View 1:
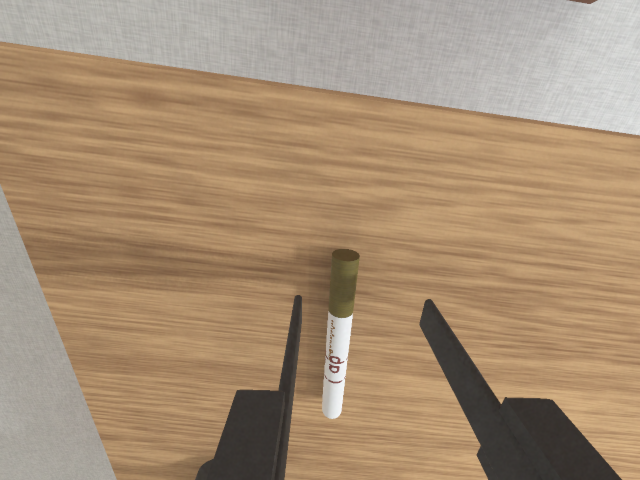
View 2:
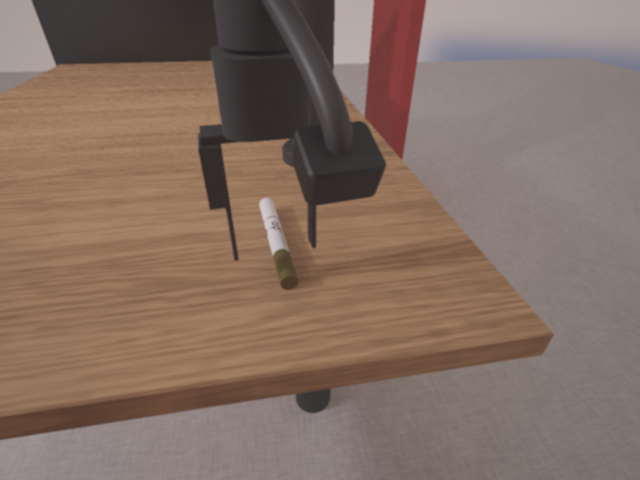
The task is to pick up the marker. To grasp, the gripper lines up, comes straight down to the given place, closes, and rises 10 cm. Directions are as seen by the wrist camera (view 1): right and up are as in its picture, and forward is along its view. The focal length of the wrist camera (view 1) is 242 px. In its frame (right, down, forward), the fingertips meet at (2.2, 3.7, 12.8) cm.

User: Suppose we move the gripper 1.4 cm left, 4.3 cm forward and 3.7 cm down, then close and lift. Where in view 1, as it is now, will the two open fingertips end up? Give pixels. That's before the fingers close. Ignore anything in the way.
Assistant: (287, 343) and (376, 345)

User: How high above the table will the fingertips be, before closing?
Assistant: 0.7 cm

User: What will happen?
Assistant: It's held firmly, and lifts cleanly.

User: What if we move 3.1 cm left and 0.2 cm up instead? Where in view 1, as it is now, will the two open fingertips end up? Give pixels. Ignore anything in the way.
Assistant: (244, 304) and (363, 307)

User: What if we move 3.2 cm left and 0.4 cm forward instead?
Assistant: (244, 306) and (359, 309)

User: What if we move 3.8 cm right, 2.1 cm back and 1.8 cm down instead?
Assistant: (383, 361) and (525, 365)
